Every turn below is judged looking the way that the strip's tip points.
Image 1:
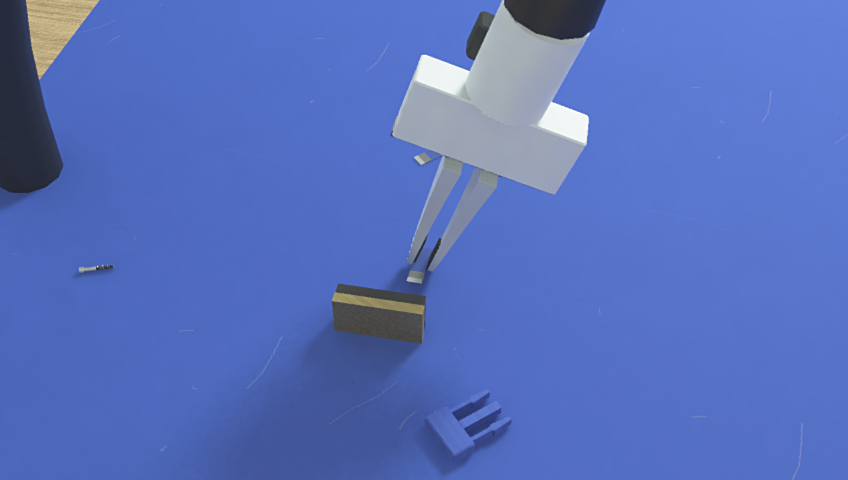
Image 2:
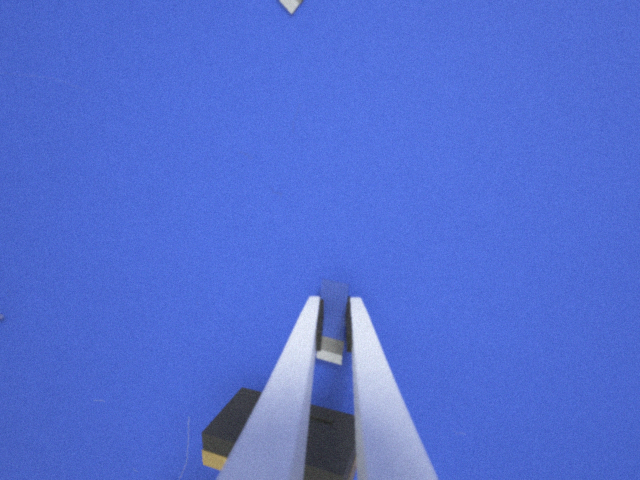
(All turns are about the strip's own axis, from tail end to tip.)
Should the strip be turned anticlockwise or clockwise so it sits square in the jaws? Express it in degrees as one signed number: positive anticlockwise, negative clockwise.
19
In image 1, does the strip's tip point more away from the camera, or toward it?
toward
